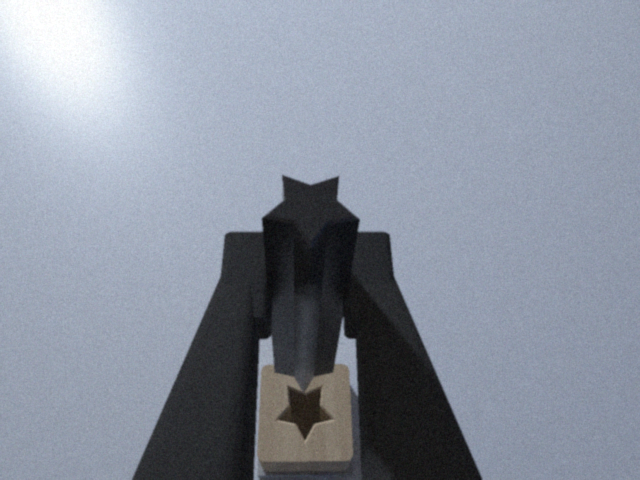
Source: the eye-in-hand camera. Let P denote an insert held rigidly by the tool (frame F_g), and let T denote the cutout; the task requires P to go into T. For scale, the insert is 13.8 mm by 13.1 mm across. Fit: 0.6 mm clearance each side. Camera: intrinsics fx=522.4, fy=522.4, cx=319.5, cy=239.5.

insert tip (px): (303,364)
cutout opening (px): (305,410)
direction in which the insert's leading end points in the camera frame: [-0.04, 0.57, 0.82]
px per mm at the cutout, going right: 3.4
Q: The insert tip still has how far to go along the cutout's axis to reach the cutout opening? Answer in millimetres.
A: Hard to tell when looking along the axis: about 21 to 38 mm. A look from the side would settle it.
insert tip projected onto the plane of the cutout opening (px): (304,404)
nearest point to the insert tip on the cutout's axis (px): (304,371)
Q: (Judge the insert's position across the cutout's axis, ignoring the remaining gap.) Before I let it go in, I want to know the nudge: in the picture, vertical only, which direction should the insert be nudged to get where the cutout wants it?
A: Down
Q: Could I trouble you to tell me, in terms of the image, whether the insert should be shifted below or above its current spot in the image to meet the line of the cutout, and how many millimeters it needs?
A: Below, 1.7 mm
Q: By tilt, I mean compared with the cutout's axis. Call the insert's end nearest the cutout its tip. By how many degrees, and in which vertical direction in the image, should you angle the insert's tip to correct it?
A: 2° up
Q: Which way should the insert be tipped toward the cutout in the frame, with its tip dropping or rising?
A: rising
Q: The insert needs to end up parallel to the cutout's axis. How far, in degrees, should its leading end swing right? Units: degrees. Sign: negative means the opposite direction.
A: 1
